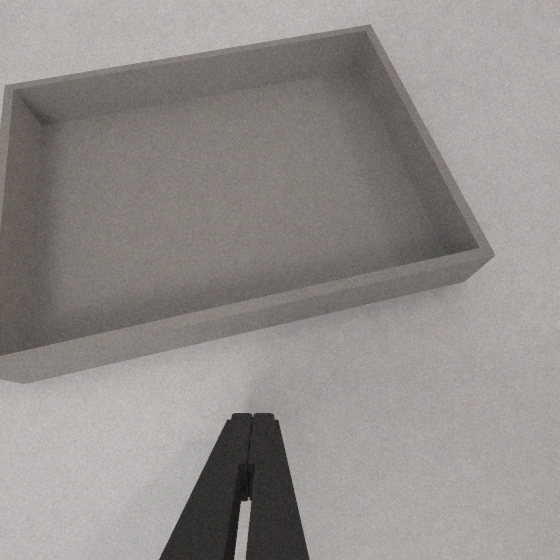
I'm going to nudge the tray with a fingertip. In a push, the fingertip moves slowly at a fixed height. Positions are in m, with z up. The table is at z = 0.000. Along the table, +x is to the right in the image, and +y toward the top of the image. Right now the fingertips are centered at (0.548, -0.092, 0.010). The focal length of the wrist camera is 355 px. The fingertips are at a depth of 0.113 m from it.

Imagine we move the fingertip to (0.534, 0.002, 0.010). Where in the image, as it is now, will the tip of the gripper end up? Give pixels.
(227, 191)

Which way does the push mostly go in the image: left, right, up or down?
up

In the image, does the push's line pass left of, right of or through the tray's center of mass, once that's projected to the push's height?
Through it

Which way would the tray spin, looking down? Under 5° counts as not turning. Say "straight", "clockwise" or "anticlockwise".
straight

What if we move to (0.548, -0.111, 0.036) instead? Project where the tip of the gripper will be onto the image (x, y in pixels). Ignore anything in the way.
(242, 514)

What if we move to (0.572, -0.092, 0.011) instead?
(331, 430)
